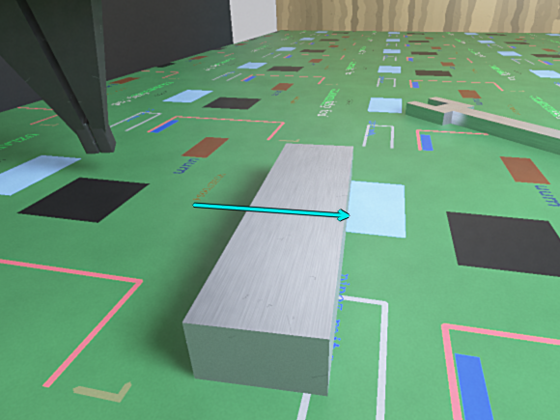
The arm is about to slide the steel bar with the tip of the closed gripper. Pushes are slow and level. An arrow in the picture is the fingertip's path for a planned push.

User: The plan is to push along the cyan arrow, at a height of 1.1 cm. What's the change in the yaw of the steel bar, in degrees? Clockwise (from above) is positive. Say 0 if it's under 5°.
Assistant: 34

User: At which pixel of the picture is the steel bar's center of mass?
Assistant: (299, 225)

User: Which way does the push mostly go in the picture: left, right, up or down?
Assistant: right
